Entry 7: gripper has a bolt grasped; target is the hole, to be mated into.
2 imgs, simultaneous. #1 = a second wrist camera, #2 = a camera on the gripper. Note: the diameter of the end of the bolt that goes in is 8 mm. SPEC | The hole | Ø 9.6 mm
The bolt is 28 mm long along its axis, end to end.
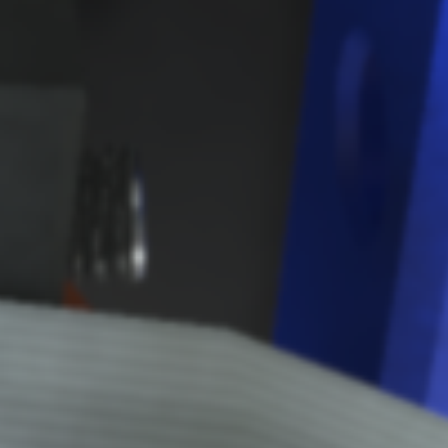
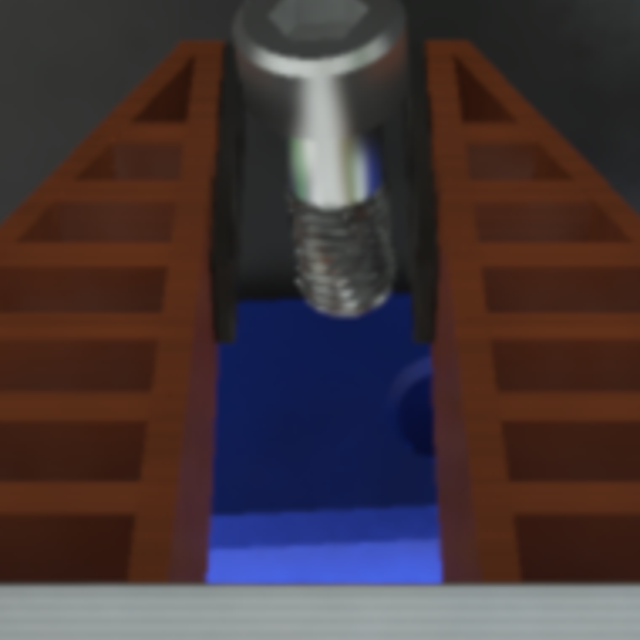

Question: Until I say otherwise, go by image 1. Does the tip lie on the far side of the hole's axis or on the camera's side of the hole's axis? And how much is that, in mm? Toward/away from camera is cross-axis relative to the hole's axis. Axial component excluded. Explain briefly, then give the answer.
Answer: Image 1: tip at [138, 212], hole at [360, 139]
Image 2: tip at [347, 282], hole at [455, 407]
Let g be the gap along the axis, d the offset away from image 1's camera, and s the offset downward in image 1
s ≈ 3.5 mm
In image 1 it looks 12.1 mm out along the axis: 0.97 g + 0.22 d = 12.1
In image 2 it looks -8.8 mm across the axis (right is positive): -0.69 d - 0.72 s = -8.8
Solving: g = 10.4 mm, d = 9.1 mm
Final answer: Far side, 9.1 mm
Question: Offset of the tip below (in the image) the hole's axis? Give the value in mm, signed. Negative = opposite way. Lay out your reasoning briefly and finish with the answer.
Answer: Tip at [138, 212], hole at [360, 139]
Gap along the axis ≈ 10.3 mm
Pushed straight in, it lands at [324, 205]
Its miss has a component of 64.7 px down in the image
Scale that way ≈ 18.72 px/mm
Offset = 64.7 / 18.72 = 3.5 mm
Final answer: 3.5
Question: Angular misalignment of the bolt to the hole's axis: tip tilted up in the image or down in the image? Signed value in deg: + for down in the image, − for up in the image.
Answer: -1
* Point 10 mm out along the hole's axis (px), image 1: [166, 146]
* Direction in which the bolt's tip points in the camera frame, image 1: [1.00, -0.05, -0.06]
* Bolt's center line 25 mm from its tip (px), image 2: [320, 40]
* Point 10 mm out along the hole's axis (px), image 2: [456, 327]
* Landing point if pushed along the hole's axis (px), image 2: [351, 364]
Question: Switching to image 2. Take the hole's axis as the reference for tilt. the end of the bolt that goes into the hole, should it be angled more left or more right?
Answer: left
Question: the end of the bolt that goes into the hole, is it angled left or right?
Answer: right
